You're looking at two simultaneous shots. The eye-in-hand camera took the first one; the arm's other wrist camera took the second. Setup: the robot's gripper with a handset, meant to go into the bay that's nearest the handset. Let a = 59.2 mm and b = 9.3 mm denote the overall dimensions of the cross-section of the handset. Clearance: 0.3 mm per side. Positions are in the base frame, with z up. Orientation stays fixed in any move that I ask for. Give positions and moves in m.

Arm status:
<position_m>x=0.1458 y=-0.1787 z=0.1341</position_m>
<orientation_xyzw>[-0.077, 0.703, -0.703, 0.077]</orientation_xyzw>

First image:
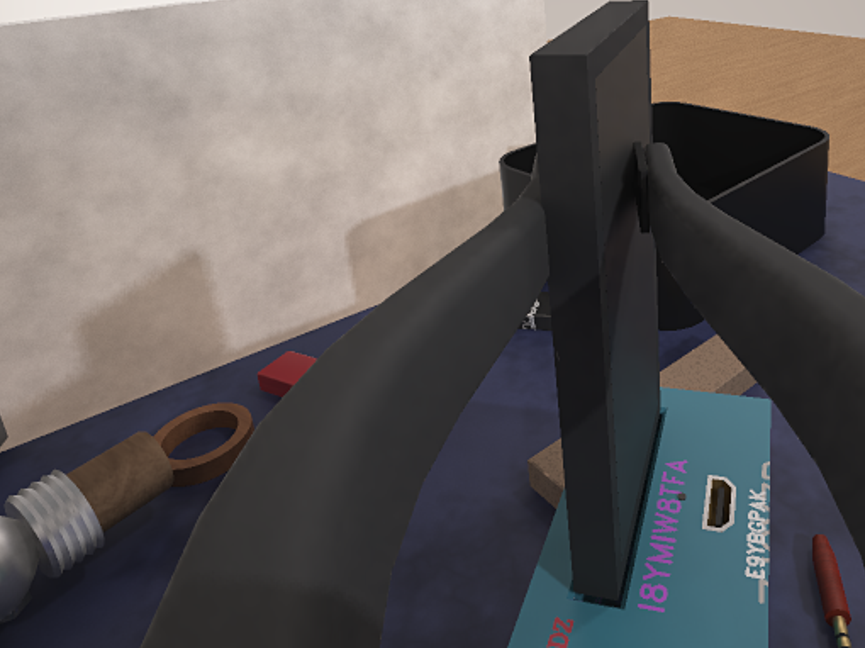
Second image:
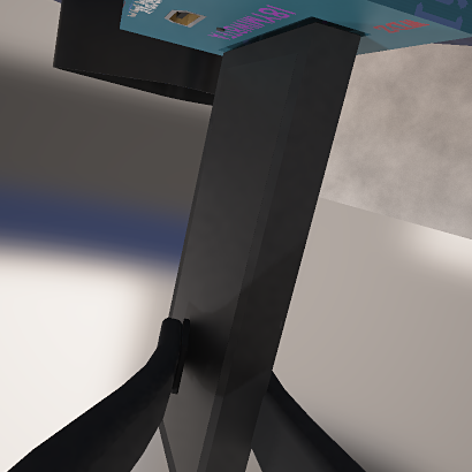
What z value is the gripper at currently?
0.1341
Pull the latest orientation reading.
[-0.077, 0.703, -0.703, 0.077]
